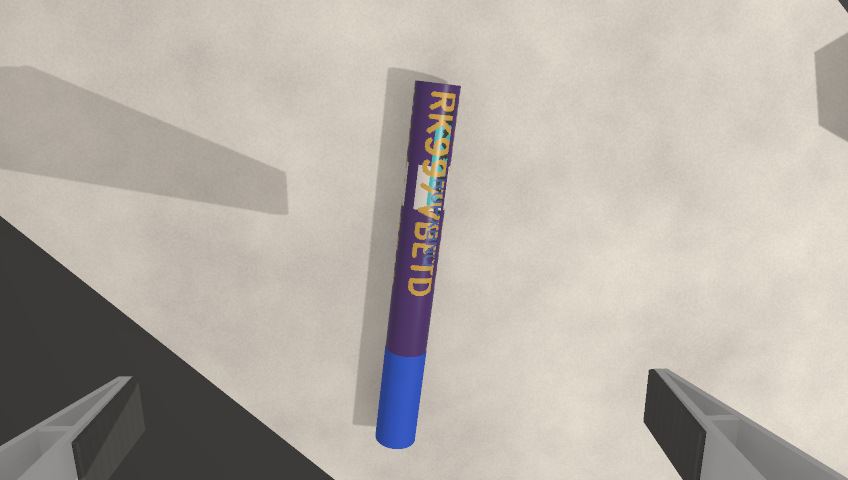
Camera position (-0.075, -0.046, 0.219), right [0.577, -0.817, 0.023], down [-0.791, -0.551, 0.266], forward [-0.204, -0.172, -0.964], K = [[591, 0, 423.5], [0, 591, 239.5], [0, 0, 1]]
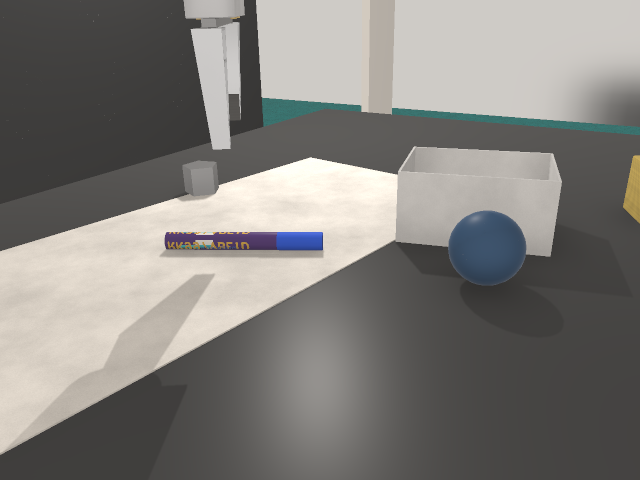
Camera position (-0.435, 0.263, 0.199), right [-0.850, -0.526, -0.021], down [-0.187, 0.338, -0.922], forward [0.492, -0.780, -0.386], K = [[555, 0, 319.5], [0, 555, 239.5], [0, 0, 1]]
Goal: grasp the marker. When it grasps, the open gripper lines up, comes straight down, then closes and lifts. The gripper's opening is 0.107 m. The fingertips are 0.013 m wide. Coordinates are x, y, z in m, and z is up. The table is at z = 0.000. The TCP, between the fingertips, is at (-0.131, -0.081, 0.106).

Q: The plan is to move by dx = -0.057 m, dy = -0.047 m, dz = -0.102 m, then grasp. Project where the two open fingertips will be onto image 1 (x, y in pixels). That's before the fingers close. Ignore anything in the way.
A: (286, 430) and (545, 426)

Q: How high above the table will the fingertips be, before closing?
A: 0.004 m

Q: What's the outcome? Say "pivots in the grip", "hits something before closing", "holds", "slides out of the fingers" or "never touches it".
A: holds

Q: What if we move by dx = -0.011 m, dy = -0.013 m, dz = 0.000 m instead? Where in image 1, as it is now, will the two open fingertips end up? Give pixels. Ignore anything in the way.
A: (172, 468) and (658, 460)

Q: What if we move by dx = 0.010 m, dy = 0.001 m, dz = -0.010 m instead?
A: (179, 343) and (654, 336)

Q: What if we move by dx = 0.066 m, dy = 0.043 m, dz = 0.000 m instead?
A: (101, 4) and (704, 3)
